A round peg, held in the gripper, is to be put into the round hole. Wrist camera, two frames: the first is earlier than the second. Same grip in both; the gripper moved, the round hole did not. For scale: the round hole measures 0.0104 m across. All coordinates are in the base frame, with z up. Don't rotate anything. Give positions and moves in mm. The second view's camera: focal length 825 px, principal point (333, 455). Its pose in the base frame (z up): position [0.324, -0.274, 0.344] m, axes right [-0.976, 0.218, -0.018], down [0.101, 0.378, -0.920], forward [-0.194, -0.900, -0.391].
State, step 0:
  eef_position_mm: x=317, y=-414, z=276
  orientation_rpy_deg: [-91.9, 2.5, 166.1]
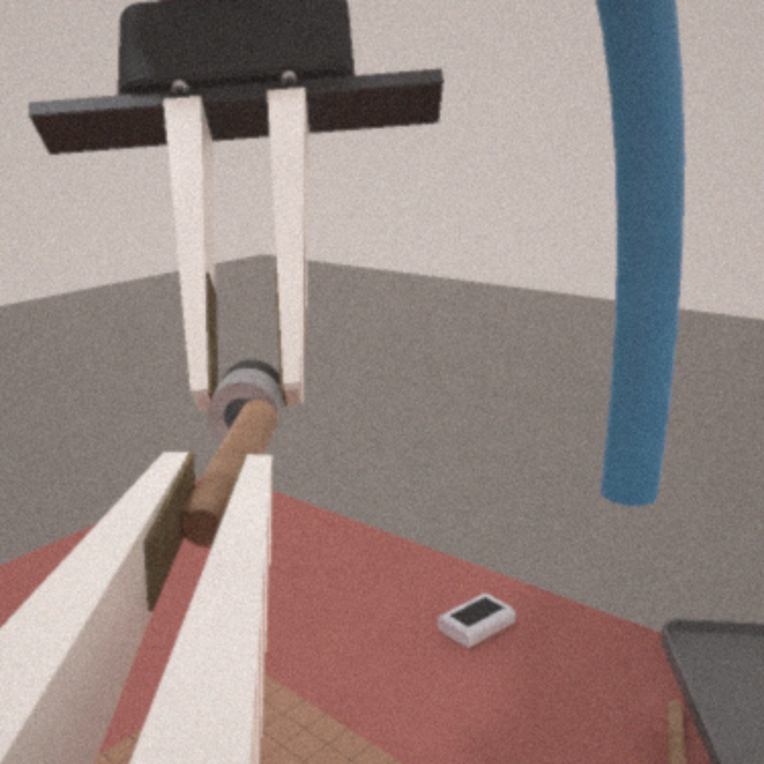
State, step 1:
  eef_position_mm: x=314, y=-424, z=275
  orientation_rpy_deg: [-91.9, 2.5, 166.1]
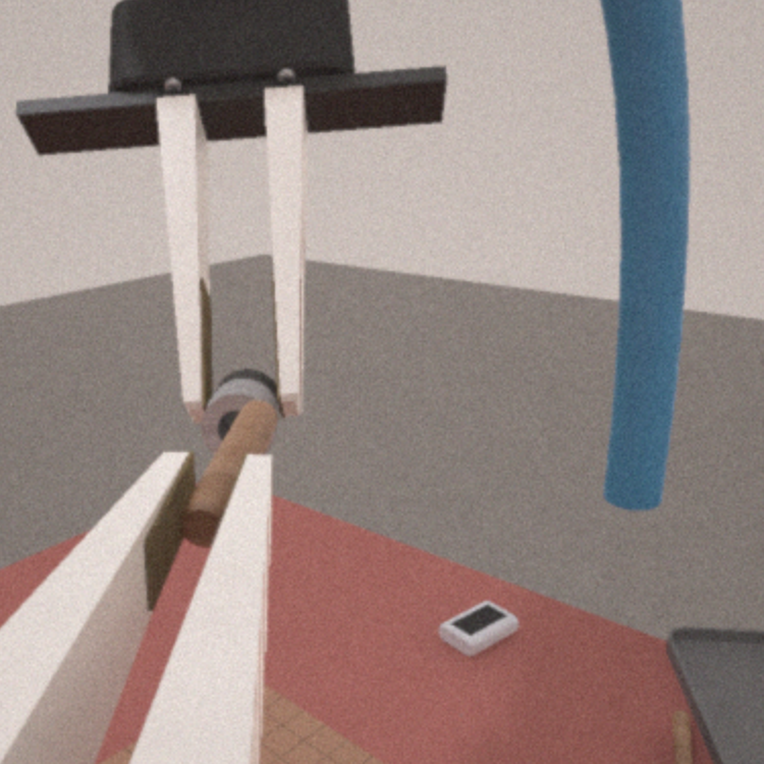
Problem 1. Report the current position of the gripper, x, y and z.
x=314, y=-424, z=275

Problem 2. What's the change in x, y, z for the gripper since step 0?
x=-3, y=-10, z=-1
